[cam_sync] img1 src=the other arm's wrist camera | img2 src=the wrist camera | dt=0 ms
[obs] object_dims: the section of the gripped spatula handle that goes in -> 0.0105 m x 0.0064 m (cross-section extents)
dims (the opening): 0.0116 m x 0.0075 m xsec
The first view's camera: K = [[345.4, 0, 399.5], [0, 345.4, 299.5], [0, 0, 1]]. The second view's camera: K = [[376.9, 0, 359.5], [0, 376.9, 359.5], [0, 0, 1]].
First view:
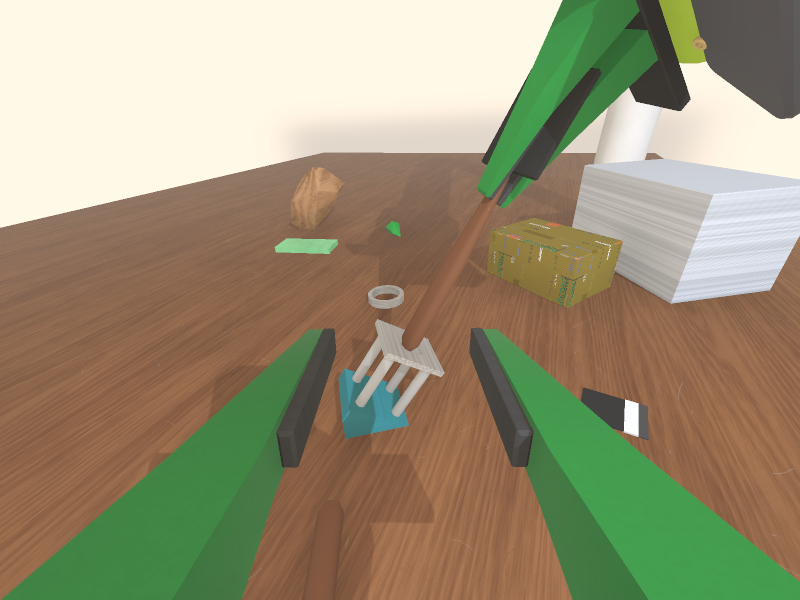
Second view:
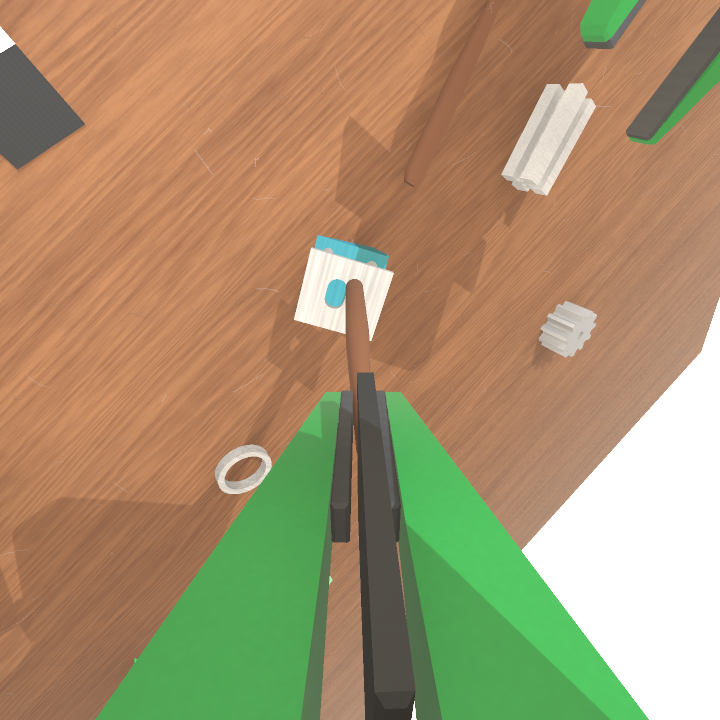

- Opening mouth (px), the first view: (414, 347)
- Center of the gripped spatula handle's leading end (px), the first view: (406, 347)
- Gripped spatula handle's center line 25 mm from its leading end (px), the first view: (431, 303)
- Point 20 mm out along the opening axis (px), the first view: (436, 315)
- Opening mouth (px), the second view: (335, 294)
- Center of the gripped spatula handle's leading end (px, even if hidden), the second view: (354, 289)
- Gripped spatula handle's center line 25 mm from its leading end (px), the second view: (355, 313)
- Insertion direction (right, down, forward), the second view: [-0.01, -0.40, 0.91]
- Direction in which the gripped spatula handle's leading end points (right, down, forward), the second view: [-0.03, -0.47, 0.88]
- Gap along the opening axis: 0.4 mm
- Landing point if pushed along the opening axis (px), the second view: (354, 289)
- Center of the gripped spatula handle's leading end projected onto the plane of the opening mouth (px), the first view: (406, 347)
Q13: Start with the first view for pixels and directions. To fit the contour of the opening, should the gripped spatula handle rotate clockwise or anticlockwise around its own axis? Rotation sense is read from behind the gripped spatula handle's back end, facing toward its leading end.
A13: Clockwise
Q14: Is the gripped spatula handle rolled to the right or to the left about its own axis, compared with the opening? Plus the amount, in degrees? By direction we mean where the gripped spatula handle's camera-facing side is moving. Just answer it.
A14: 17 deg right
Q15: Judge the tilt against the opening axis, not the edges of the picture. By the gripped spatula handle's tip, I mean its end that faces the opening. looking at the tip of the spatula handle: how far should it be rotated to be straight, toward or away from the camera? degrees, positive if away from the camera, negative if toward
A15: +2°
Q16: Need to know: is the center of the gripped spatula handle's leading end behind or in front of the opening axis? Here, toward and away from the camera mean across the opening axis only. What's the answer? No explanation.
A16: In front
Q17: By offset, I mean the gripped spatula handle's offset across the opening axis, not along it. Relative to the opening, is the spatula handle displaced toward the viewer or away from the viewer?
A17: Toward the viewer
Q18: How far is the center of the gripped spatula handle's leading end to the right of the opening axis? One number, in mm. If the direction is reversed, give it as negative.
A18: -3.3
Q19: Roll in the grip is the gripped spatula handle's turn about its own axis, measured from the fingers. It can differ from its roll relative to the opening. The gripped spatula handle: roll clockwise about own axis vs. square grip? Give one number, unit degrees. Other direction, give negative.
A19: 0
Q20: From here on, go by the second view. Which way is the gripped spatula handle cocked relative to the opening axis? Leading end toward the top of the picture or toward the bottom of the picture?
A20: Up
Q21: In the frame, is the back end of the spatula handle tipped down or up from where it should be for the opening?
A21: down
